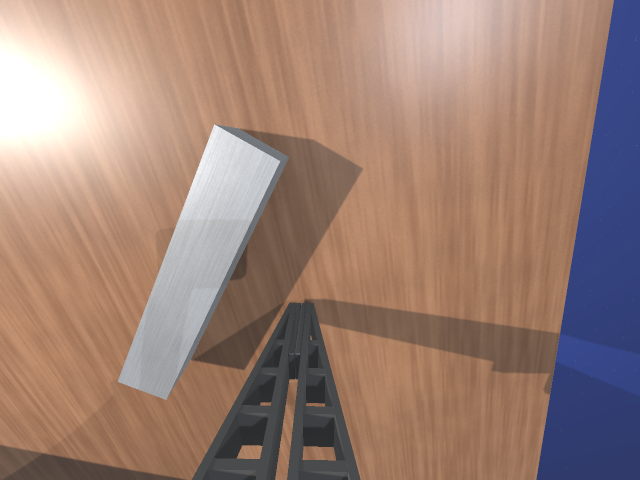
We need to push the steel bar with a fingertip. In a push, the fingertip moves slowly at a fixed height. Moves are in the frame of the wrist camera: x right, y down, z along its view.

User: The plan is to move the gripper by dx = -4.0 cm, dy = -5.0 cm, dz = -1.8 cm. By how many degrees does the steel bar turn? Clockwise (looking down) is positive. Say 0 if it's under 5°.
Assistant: -27
